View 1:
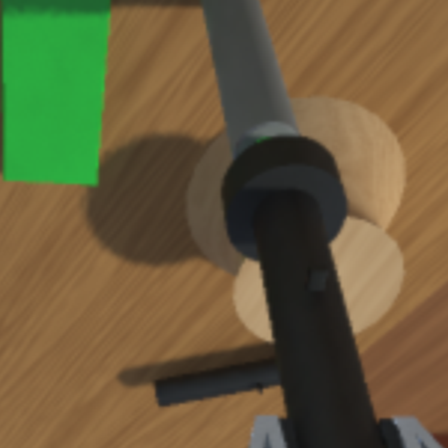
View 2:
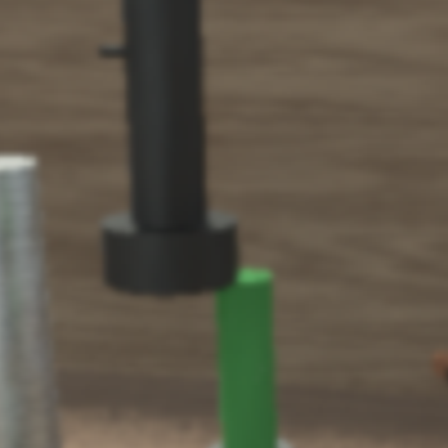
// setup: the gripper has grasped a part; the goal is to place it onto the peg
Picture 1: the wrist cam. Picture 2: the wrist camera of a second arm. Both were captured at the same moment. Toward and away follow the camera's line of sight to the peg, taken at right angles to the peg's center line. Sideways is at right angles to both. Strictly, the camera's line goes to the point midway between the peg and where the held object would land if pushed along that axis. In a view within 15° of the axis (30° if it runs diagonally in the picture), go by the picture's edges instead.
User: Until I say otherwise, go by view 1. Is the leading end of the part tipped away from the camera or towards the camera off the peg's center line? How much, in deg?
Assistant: Towards, 0.7 degrees

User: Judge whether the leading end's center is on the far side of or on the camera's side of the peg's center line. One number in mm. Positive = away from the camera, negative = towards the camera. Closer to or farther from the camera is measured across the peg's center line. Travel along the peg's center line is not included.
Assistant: -12.2

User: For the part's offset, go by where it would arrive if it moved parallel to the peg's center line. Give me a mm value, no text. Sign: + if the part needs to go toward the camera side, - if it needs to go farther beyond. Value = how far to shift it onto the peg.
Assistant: -12.2
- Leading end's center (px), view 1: x=279, y=186
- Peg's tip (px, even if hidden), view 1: x=288, y=237
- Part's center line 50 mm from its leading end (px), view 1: x=324, y=391
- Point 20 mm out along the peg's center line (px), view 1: x=305, y=307
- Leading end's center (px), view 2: x=171, y=281
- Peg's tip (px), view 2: x=242, y=275
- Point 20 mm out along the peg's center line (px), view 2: x=237, y=146
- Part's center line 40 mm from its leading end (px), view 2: x=161, y=7
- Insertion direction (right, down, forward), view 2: [0.03, 0.96, 0.29]
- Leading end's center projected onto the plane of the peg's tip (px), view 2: x=171, y=286
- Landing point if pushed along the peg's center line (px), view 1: x=278, y=183

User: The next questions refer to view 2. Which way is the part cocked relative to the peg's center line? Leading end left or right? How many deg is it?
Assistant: Left, 1.1 degrees

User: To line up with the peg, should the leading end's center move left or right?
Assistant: Right
